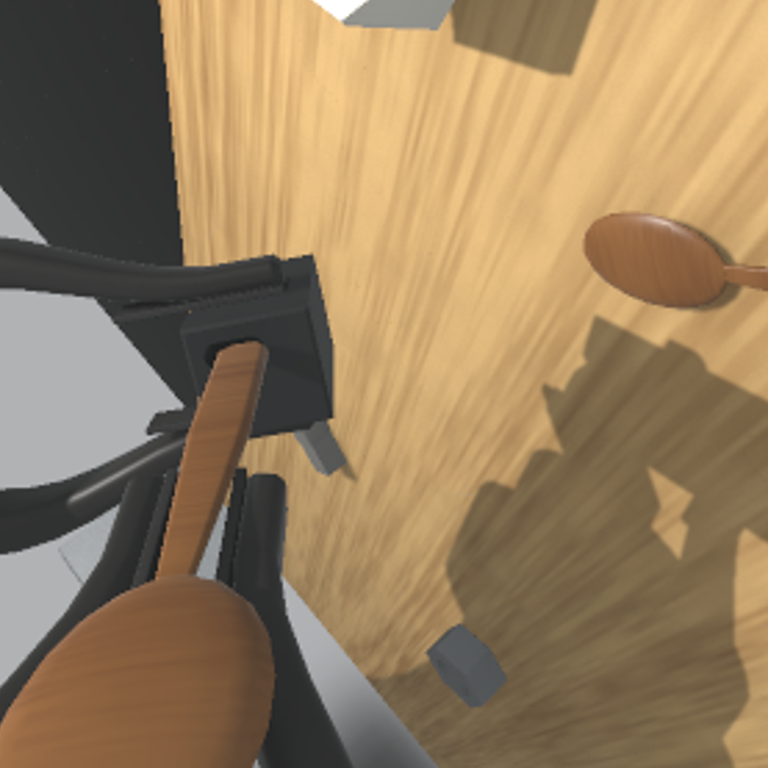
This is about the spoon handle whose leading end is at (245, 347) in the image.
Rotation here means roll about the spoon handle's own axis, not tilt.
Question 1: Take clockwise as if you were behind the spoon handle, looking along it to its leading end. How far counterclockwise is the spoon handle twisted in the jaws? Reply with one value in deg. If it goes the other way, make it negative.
8

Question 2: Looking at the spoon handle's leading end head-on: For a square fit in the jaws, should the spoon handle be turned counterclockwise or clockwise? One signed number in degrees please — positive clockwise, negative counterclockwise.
-8
